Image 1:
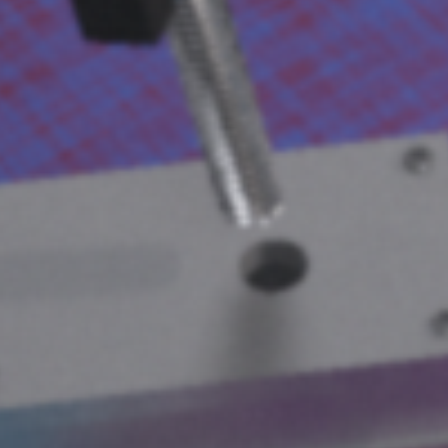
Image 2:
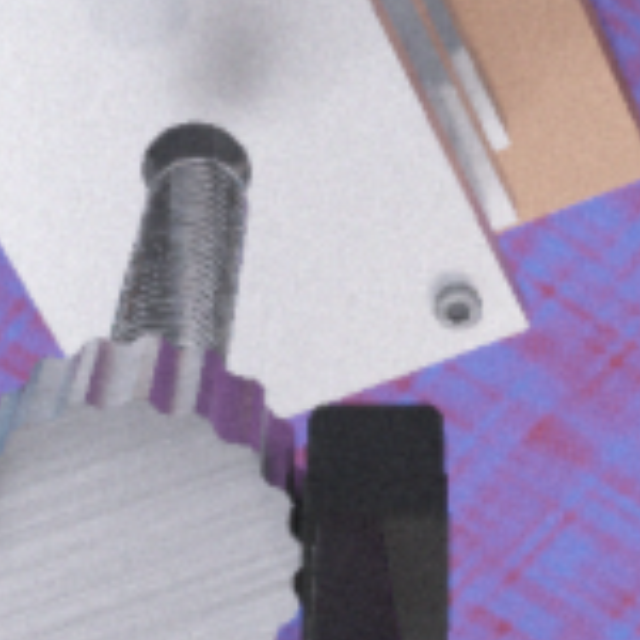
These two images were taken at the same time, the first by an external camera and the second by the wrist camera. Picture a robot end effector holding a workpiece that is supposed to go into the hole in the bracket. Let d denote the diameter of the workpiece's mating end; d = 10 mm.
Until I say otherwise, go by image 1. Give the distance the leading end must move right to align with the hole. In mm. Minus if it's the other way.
2.4

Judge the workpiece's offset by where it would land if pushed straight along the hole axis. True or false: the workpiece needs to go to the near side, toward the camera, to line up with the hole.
True

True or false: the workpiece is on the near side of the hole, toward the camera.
False

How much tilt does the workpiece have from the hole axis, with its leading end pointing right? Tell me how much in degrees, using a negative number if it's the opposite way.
8.2

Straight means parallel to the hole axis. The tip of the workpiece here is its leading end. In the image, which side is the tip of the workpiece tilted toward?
Right

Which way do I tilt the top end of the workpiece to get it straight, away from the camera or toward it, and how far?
Toward the camera, 3.2 degrees

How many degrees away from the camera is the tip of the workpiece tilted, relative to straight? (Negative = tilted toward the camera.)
-3.2°
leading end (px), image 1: [252, 204]
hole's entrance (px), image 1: [273, 265]
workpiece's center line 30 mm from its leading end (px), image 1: [210, 61]
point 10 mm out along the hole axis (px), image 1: [269, 221]
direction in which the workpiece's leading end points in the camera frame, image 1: [0.19, 0.73, 0.66]
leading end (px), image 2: [197, 205]
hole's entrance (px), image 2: [196, 170]
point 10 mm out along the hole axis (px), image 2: [188, 224]
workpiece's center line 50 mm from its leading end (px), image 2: [144, 465]
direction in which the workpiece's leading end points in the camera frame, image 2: [0.00, -0.24, 0.97]
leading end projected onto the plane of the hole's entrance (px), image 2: [206, 143]
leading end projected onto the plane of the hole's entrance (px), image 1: [256, 256]
